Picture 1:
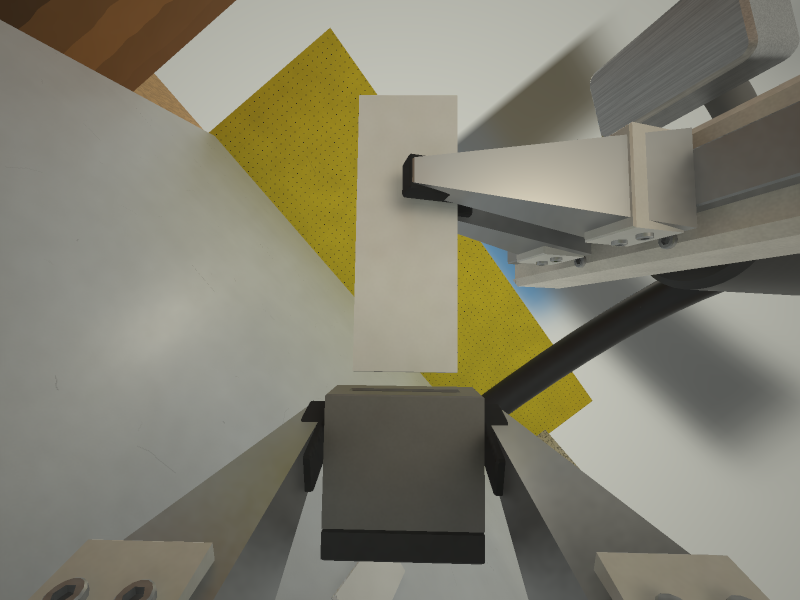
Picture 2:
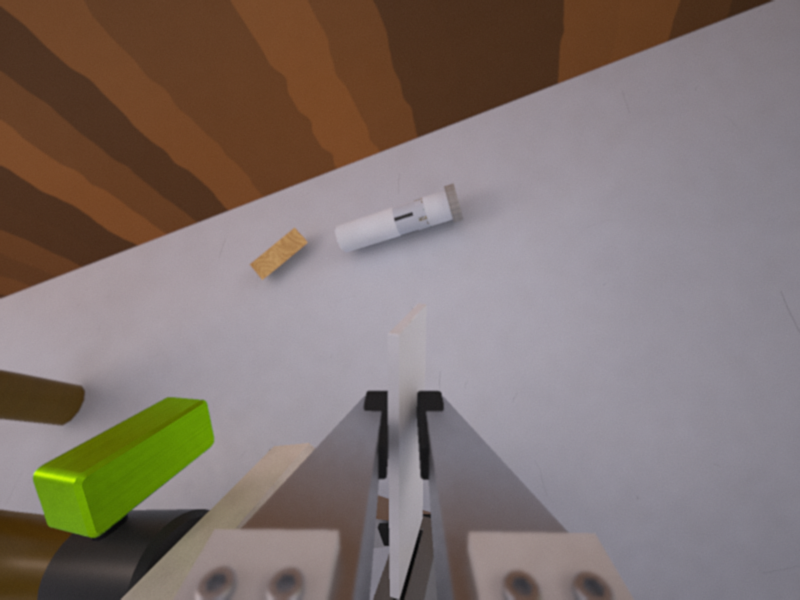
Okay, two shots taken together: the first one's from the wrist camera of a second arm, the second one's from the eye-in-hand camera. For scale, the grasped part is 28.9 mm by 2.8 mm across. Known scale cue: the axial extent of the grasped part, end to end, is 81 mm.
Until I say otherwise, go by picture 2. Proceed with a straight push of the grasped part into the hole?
Yes. It's lined up and straight, so push it straight in.
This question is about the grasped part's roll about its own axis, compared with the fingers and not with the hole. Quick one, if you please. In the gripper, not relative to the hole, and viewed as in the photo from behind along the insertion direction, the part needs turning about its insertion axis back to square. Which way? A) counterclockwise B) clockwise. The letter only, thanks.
A
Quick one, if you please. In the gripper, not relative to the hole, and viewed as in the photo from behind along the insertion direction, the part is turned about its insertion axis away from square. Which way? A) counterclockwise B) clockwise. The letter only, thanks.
B
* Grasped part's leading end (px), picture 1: (404, 371)
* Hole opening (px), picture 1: (404, 390)
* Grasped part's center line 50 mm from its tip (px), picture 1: (406, 198)
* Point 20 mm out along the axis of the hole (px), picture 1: (405, 318)
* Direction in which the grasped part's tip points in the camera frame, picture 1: [-0.01, 1.00, -0.08]
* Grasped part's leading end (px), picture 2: (408, 553)
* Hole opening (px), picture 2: (408, 565)
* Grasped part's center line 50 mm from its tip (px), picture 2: (408, 417)
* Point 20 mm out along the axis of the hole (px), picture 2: (408, 515)
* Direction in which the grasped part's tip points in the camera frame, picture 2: [0.00, 0.97, 0.24]
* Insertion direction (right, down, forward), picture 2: [0.00, 0.97, 0.24]
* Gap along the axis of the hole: 5.1 mm
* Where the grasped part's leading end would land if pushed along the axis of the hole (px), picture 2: (408, 565)
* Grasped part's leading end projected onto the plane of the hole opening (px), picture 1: (404, 390)
